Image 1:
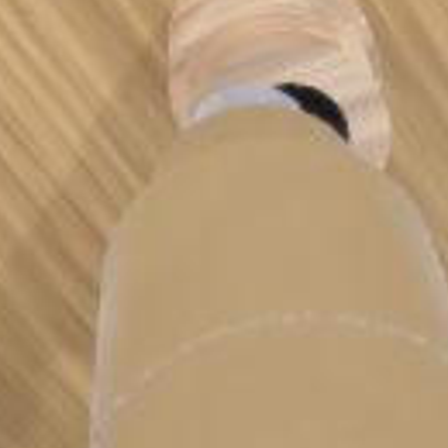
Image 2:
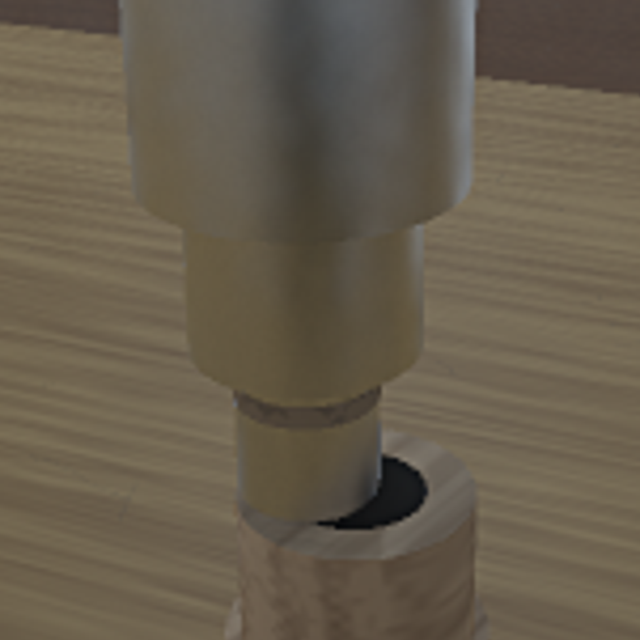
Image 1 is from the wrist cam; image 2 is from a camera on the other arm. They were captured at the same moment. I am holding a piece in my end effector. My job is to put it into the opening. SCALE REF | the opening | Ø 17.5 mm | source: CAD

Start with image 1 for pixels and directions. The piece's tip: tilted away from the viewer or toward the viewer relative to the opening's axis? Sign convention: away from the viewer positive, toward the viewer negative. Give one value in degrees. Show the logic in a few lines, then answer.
If it were straight, the piece would be seen about 25° from end-on
It's seen about 25° from end-on
Its tail end leans 25 - 25 = 0°
Answer: 0
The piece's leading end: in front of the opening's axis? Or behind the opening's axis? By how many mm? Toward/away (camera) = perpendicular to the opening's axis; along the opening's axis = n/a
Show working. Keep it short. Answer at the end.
Image 1: tip at (248, 138), opening at (288, 140)
Image 2: tip at (309, 484), opening at (356, 489)
Let g be the gap along the axis, d the offset away from image 1's camera, and s the offset to the right in image 1
s ≈ -5.5 mm
In image 1 it looks -1.5 mm out along the axis: 0.43 g + 0.9 d + 0.03 s = -1.5
In image 2 it looks 0.7 mm out along the axis: 0.84 g - 0.39 d + 0.37 s = 0.7
Solving: g = 2.1 mm, d = -2.5 mm
Answer: In front, 2.5 mm
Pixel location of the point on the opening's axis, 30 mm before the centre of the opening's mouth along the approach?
(310, 246)
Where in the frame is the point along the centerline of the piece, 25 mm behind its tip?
(260, 225)
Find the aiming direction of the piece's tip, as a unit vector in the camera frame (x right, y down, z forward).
[0.00, -0.35, 0.94]
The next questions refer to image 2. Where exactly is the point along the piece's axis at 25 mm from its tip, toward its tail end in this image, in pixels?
(305, 295)
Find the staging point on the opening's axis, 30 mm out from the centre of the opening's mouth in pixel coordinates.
(354, 263)
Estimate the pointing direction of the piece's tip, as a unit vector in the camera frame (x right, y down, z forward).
[0.00, 0.93, 0.37]
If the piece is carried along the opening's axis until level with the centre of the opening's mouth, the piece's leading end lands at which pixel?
(309, 498)
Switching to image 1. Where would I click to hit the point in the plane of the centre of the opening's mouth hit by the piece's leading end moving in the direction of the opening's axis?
(247, 131)
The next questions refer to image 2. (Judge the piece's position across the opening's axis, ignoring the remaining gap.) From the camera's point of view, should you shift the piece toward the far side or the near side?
The far side
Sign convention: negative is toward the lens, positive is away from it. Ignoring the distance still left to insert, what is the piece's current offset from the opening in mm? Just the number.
-1.9
